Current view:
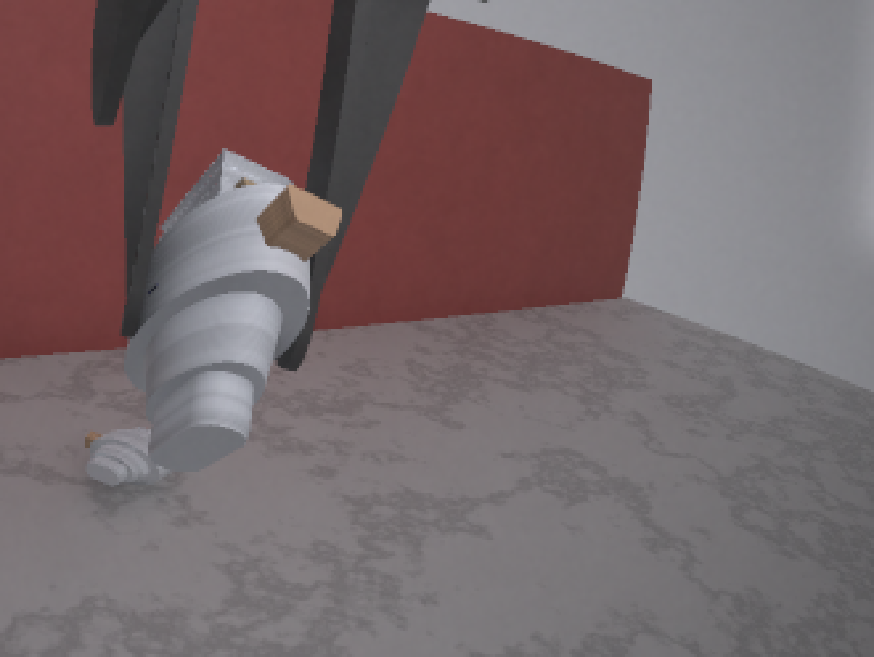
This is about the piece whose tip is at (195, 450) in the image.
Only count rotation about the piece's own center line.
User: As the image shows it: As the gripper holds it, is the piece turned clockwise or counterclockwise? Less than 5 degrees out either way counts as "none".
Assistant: clockwise

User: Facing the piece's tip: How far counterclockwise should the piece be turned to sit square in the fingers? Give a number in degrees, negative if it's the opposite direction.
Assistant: 17

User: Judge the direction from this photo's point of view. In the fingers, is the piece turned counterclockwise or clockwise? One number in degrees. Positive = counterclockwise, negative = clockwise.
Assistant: -17

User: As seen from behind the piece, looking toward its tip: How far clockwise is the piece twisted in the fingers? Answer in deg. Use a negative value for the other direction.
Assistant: -17

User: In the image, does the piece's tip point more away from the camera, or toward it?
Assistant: toward
